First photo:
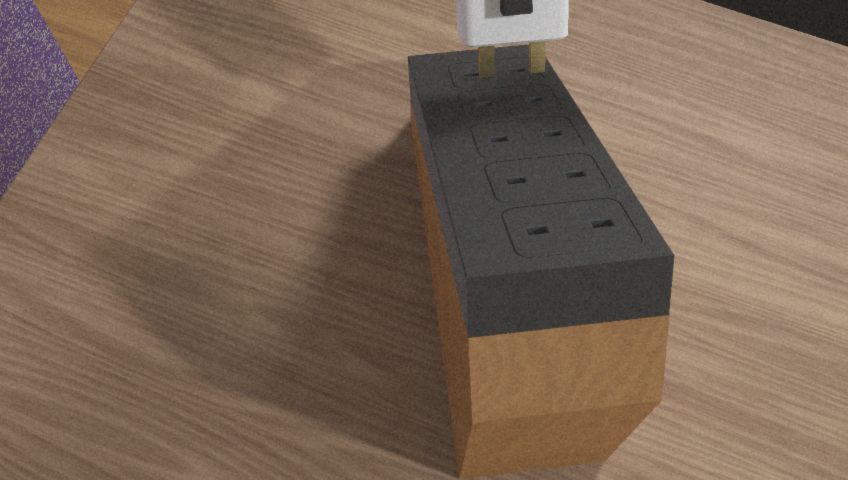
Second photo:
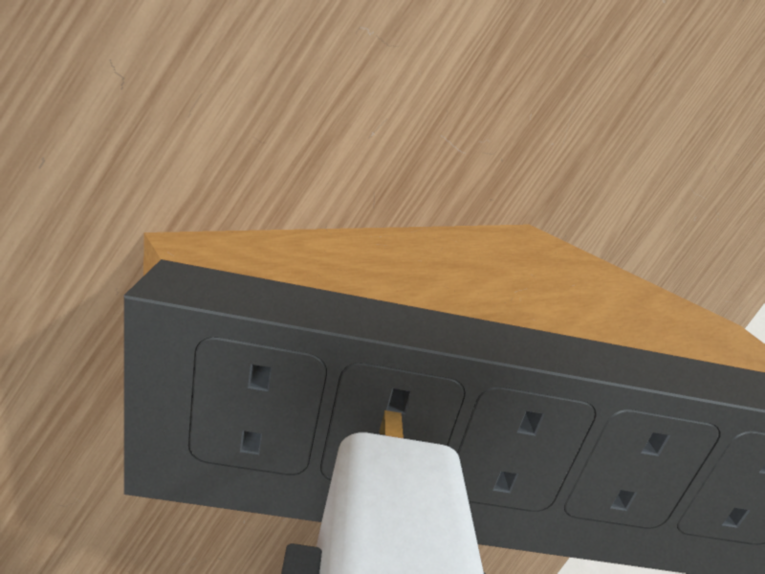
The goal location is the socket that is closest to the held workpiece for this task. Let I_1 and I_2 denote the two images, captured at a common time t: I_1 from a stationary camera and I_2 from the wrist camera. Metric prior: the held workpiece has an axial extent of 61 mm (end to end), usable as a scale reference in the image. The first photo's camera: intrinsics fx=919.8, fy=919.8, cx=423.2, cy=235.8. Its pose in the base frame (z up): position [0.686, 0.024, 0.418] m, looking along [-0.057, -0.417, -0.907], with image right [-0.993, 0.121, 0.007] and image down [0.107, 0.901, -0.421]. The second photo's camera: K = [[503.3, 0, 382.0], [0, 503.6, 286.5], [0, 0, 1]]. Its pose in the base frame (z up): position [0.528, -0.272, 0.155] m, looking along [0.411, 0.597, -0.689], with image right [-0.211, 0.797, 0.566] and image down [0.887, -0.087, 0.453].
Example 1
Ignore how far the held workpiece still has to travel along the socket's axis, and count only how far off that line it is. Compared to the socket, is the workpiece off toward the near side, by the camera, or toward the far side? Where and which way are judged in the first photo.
Toward the far side, 3.5 mm.
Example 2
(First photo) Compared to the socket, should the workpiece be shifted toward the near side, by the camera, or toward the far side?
Toward the near side, 3.5 mm.
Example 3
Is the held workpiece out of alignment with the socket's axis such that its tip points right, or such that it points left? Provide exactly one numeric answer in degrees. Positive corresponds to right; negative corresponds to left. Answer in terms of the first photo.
0
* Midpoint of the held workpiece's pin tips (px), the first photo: (511, 74)
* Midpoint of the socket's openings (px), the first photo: (508, 101)
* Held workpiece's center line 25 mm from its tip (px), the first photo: (511, 17)
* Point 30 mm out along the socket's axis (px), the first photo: (507, 34)
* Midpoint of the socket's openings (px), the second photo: (390, 433)
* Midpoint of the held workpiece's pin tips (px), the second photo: (380, 454)
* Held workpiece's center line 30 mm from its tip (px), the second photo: (382, 564)
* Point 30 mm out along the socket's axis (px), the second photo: (393, 526)
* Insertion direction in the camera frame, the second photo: [-0.01, -0.42, 0.91]
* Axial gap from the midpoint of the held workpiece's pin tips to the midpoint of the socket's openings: 11.1 mm
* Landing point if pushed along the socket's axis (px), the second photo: (380, 425)
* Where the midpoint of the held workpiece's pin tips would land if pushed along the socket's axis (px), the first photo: (512, 98)
